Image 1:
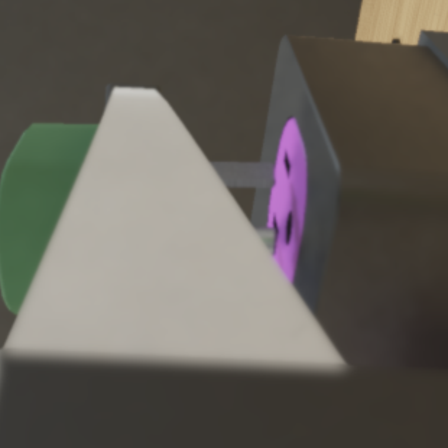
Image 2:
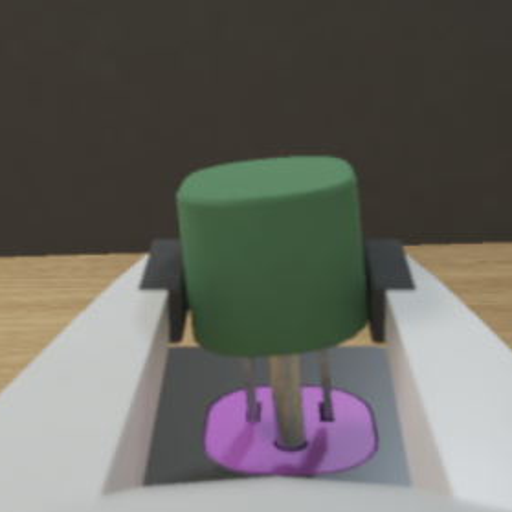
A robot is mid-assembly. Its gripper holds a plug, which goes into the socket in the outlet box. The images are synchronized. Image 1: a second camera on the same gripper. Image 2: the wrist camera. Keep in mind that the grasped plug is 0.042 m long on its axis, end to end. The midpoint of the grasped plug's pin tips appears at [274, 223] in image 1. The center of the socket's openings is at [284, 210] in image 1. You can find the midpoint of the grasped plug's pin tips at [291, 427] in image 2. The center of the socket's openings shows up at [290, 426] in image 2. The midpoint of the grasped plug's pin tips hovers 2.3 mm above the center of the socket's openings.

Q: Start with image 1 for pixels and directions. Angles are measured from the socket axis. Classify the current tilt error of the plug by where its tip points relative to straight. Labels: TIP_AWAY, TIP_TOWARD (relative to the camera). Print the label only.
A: TIP_TOWARD
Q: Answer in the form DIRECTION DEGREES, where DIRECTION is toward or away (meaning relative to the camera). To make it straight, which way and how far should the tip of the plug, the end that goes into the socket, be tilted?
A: away 5.7
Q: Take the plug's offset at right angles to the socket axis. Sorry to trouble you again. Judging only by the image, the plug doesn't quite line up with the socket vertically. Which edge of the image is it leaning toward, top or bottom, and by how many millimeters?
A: Bottom, 2 mm
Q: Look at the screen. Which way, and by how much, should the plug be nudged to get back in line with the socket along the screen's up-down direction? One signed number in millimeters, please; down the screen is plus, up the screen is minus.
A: -2 mm
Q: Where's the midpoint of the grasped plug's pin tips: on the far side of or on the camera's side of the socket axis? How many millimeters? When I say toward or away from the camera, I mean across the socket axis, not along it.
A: Camera's side, 4 mm
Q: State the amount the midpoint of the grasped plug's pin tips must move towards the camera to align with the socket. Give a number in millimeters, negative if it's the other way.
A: -4
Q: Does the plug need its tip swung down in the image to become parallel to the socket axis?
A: Yes
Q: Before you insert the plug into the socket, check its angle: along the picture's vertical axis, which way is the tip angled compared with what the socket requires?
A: Up
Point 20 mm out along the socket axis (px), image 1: [167, 200]
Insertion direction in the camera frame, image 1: [1.00, 0.08, -0.04]
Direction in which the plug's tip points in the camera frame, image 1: [0.99, 0.03, -0.13]
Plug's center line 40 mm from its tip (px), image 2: [267, 189]
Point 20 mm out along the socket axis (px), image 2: [290, 315]
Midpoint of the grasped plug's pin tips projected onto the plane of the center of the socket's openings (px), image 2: [291, 440]
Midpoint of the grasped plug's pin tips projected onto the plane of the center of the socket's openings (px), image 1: [288, 224]
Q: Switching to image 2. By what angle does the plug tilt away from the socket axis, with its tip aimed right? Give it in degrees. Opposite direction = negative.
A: 5.5
